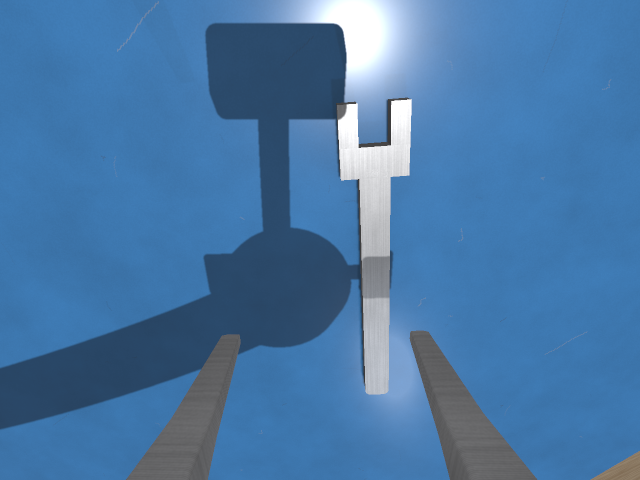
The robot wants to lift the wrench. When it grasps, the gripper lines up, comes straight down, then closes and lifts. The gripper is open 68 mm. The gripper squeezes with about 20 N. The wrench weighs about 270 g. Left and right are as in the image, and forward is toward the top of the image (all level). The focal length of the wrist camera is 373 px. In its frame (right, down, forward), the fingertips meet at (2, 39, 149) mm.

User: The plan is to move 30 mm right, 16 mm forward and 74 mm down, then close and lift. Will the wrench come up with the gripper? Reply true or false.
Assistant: true

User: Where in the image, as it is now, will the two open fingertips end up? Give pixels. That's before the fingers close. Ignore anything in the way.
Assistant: (316, 228) and (437, 225)

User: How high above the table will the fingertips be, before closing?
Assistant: 6 mm
